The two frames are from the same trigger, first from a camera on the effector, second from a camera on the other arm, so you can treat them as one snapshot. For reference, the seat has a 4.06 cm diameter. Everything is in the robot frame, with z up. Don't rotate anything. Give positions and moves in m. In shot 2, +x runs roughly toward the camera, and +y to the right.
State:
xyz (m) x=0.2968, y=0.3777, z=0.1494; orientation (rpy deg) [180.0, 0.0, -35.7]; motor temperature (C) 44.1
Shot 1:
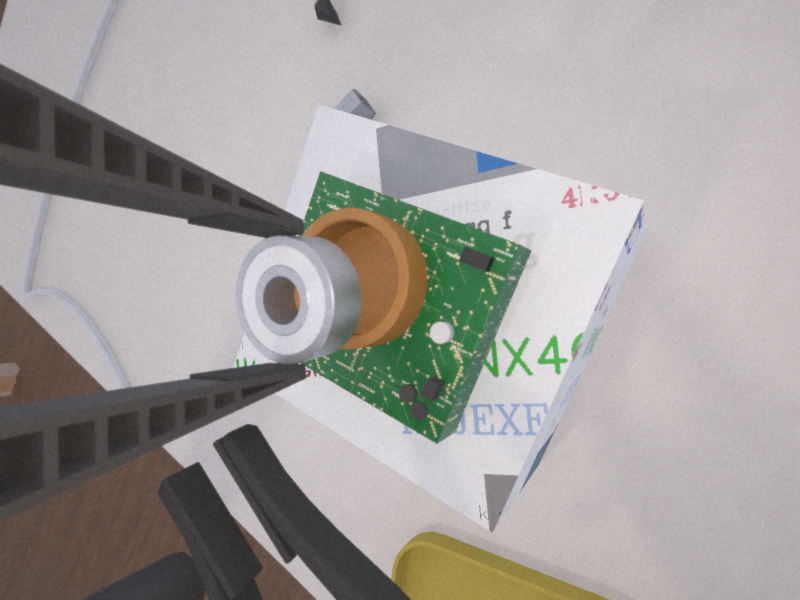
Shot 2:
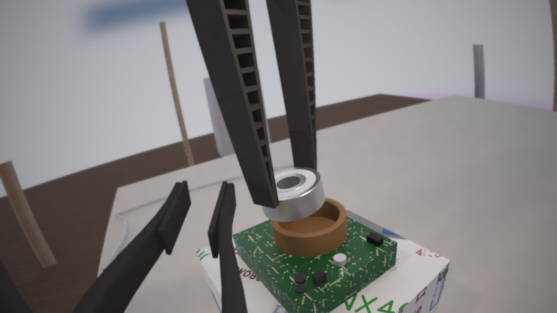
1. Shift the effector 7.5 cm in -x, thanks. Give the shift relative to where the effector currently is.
x=-0.0750, y=0.0000, z=0.0000
